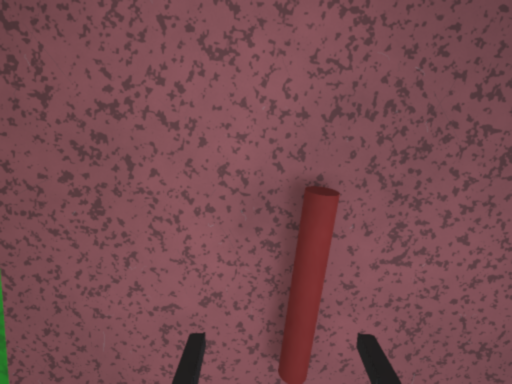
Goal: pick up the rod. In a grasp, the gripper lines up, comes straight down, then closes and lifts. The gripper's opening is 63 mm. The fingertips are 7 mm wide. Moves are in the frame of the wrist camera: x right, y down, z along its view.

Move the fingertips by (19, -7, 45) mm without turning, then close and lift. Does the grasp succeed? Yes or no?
No

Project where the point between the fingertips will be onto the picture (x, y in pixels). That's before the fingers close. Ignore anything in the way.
(307, 288)

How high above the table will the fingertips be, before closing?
19 mm
